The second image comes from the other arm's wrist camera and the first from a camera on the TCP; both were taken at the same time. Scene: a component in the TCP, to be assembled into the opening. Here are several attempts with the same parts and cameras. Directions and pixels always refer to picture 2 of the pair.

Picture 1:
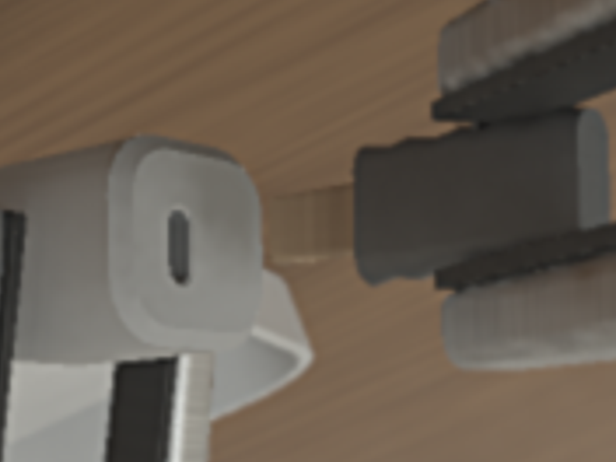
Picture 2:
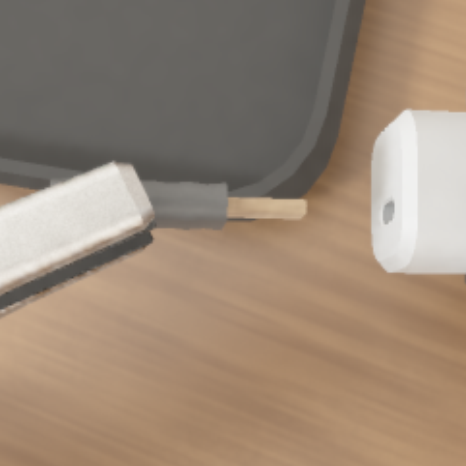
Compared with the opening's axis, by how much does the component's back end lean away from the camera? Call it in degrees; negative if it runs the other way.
0

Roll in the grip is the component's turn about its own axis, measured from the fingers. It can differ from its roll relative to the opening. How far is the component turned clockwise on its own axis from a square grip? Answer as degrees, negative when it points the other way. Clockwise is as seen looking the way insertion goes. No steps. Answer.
0

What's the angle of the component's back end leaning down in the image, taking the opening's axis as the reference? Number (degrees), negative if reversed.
0

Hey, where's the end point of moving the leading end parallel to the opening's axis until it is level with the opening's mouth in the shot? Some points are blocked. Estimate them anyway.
[387, 212]

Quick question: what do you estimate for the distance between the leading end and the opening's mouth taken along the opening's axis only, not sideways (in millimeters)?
11.5 mm

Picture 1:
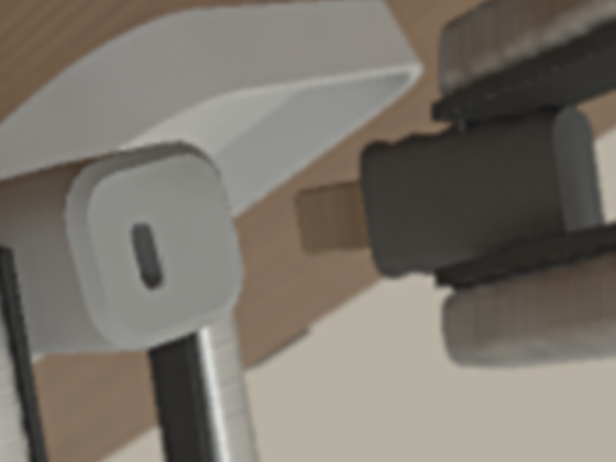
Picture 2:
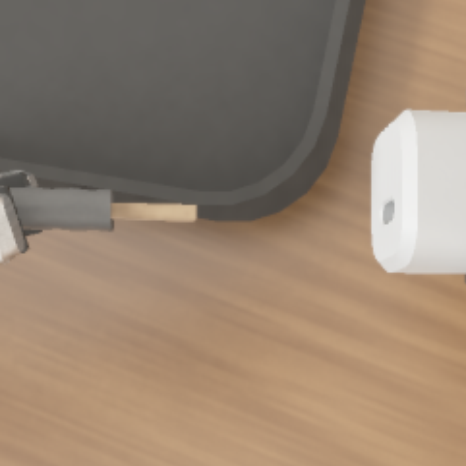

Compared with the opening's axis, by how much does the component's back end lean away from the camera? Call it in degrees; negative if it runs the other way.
+1

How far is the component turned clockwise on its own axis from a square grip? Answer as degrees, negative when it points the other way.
-13

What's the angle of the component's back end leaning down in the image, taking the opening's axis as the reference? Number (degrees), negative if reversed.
0

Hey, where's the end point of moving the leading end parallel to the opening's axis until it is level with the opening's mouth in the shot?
[384, 218]

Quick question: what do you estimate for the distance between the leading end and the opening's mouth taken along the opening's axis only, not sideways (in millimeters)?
25.7 mm

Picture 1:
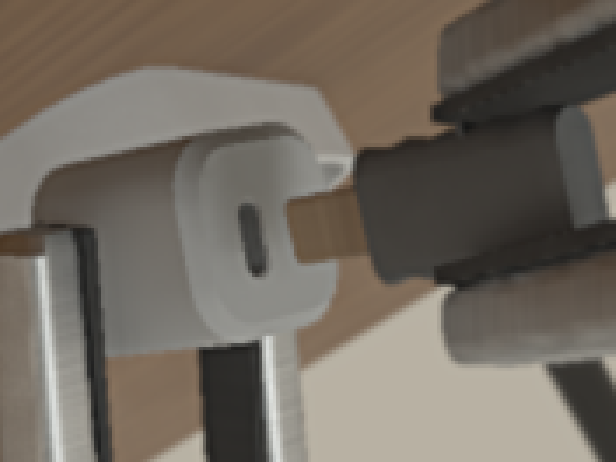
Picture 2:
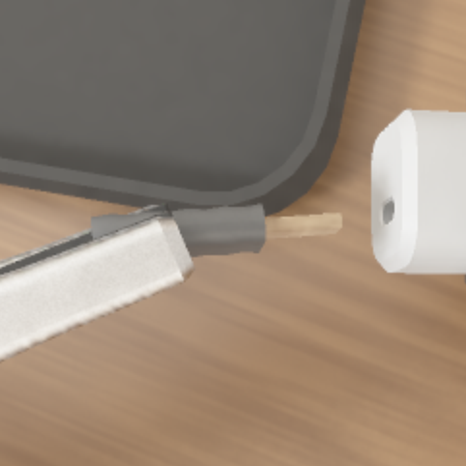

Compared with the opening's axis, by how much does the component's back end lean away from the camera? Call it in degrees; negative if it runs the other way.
0

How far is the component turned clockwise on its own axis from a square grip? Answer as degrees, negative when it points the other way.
-17

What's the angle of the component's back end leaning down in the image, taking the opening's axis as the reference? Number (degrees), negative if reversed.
+5

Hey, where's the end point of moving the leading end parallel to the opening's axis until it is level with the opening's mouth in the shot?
[387, 224]

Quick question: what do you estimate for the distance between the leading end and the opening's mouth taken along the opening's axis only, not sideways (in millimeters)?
6.8 mm

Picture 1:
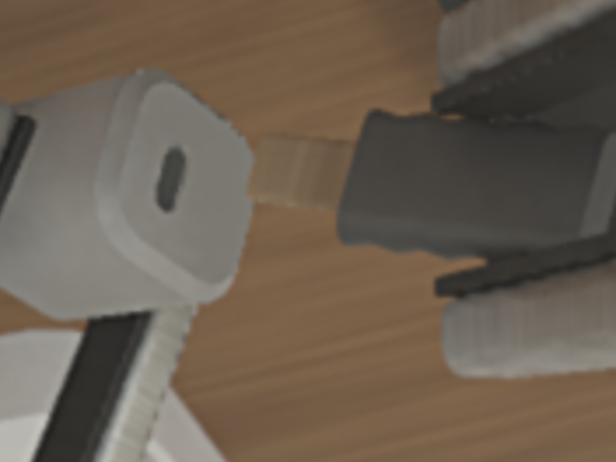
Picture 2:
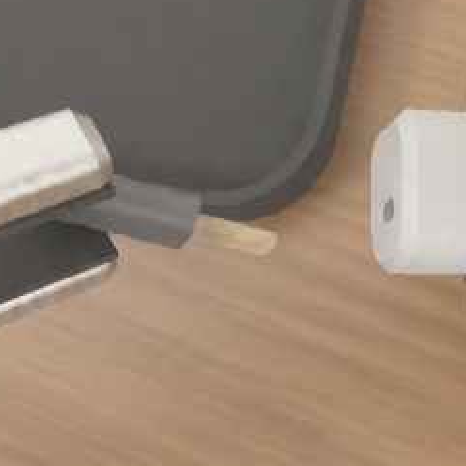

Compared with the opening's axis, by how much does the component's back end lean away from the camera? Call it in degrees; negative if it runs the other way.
-6

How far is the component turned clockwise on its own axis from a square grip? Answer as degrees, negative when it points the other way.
+13

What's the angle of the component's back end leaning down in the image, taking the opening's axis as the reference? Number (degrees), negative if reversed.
-13

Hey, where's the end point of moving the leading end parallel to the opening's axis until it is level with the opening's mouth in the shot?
[396, 247]

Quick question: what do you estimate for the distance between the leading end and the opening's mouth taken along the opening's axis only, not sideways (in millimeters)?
16.8 mm

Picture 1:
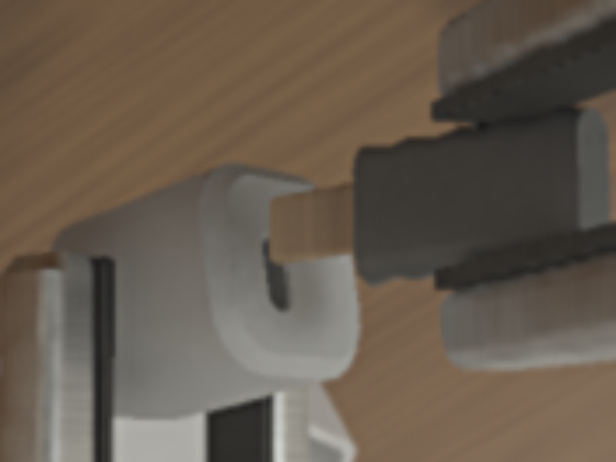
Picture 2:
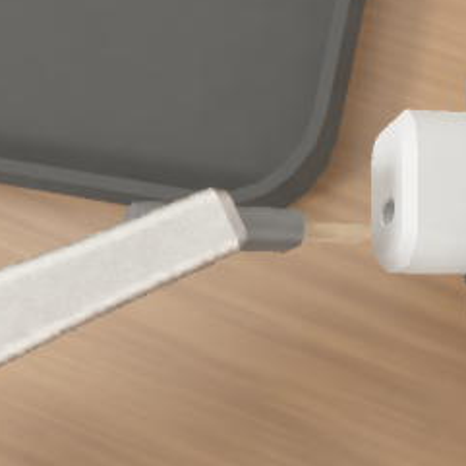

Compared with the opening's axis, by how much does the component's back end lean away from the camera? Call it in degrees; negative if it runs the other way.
-8

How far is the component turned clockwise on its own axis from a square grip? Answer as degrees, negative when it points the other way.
0

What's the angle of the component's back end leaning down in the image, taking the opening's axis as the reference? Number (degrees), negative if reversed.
-1

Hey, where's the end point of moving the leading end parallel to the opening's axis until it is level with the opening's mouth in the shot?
[382, 234]

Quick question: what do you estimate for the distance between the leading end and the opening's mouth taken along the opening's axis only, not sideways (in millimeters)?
2.6 mm

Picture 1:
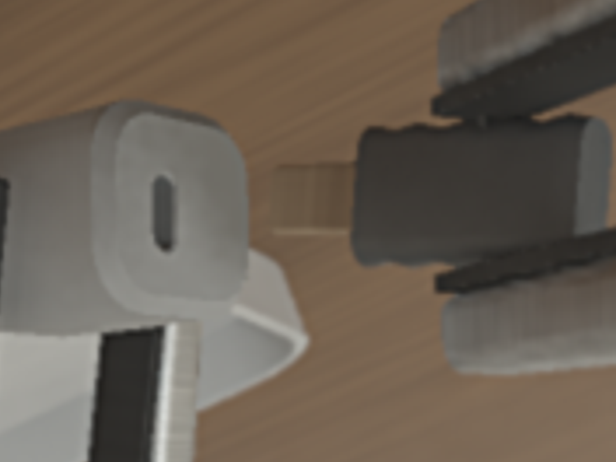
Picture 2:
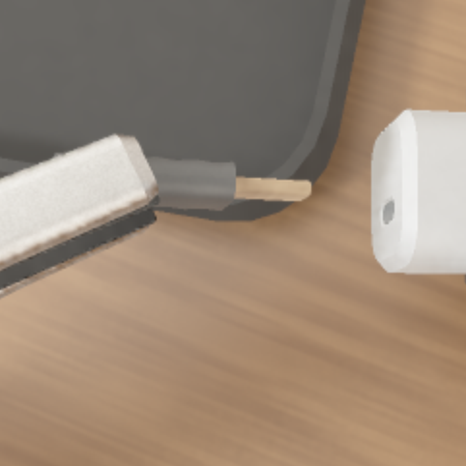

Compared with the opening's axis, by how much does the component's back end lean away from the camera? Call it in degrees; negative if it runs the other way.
-6

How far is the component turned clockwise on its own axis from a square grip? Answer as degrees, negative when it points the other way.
0

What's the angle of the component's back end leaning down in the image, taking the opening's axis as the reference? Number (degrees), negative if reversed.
-1

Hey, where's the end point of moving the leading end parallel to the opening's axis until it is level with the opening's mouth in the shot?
[386, 194]

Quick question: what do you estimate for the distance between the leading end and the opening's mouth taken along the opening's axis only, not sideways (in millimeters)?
11.3 mm
